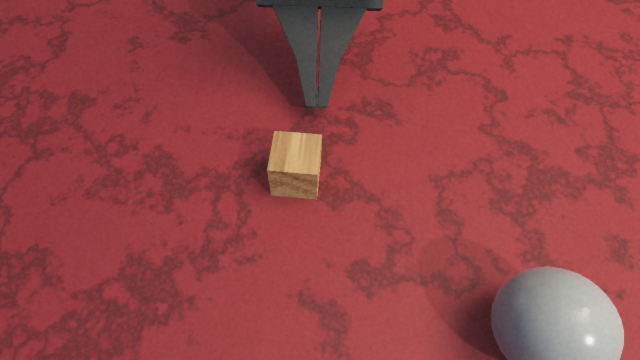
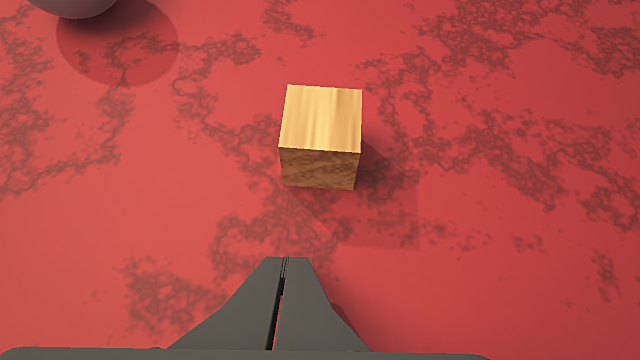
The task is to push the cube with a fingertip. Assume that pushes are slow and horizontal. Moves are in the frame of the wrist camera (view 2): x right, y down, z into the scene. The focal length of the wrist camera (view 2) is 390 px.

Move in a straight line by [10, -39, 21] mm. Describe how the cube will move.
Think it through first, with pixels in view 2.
The push goes from [286, 264] to [315, 161].
In view 2, it goes mostly up.
The center of mass is at [321, 139].
The push's line passes through the center of mass.
Pushing up, through the center of mass, slides it with almost no turn.
Answer: It slides along with almost no turn.

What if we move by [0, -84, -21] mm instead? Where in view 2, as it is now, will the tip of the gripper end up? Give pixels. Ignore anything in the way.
[281, 9]
